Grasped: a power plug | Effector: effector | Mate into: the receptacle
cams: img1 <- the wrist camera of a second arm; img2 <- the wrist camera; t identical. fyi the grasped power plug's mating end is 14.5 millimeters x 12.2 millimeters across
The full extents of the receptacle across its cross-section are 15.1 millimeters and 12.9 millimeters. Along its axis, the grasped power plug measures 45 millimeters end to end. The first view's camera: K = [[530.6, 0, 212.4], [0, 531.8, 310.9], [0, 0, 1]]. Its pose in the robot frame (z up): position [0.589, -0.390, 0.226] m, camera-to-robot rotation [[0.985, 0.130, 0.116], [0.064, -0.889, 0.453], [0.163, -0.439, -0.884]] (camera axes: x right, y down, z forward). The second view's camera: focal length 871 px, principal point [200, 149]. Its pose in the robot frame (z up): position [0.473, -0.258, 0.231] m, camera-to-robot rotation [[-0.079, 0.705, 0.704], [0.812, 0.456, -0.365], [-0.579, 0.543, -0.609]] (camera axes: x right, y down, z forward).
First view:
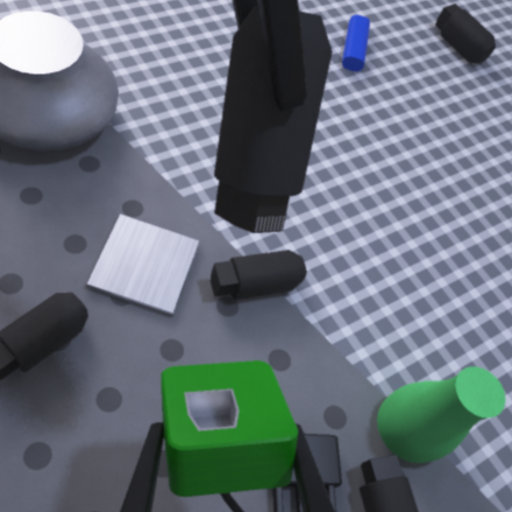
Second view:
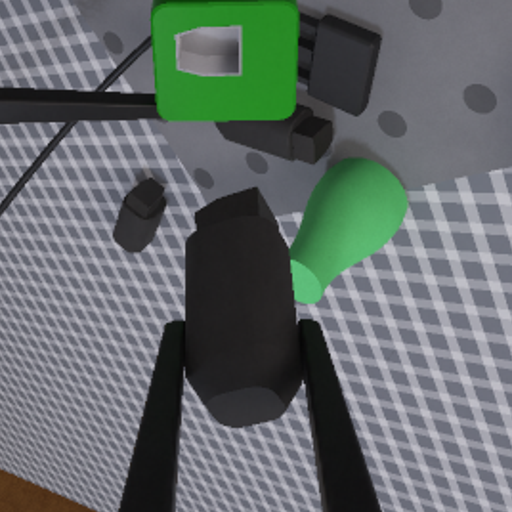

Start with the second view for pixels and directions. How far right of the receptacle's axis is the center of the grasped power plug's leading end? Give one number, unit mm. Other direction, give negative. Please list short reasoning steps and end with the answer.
Tip at [235, 214], receptacle at [208, 51]
Gap along the axis ≈ 52.0 mm
Pushed straight in, it lands at [232, 81]
Its miss has a component of 23.2 px right
Scale that way ≈ 3.95 px/mm
Offset = 23.2 / 3.95 = 5.9 mm
=> 5.9
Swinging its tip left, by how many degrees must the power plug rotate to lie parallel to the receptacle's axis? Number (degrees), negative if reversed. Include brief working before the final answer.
Tip at [235, 214]
30 mm back along its center line: [242, 335]
If it were straight, that would be at [238, 322]
The difference has a component of 4.3 px right
At about 5.5 px/mm, that's 4.3 / 5.5 = 0.8 mm
Its back end leans asin(0.8 / 30) = 2° that way, so its tip points left
=> -2
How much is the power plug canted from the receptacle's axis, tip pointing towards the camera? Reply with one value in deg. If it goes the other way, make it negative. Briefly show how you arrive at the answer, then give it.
Tip at [235, 214]
30 mm back along its center line: [242, 335]
If it were straight, that would be at [238, 322]
The difference has a component of 13.7 px away from the camera
At about 3.77 px/mm, that's 13.7 / 3.77 = 3.6 mm
Its back end leans asin(3.6 / 30) = 7° that way, so its tip points towards the camera
=> 7
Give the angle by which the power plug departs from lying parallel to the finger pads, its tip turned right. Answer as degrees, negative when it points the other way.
-1
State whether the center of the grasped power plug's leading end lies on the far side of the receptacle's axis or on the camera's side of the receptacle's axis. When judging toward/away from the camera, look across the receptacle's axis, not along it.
Far side
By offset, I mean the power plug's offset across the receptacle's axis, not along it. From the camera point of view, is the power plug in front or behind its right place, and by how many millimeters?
Behind, 8.9 mm
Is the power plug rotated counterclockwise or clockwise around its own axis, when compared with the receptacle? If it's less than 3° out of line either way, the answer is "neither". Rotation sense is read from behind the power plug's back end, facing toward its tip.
Counterclockwise
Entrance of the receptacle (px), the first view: [212, 409]
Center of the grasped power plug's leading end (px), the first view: [250, 222]
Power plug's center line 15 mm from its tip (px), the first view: [261, 159]
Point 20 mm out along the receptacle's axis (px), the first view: [214, 349]
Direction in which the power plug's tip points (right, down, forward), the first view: [-0.14, 0.88, 0.45]
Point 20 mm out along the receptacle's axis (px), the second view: [208, 95]
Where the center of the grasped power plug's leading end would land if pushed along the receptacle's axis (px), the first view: [240, 393]
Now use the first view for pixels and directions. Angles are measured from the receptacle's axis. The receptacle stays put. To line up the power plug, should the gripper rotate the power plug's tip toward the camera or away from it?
Rotate the tip 3° away from the camera.
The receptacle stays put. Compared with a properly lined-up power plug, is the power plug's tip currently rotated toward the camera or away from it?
The tip is rotated 3° toward the camera.
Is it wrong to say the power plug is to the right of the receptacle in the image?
No
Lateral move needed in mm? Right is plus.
-7.7 mm
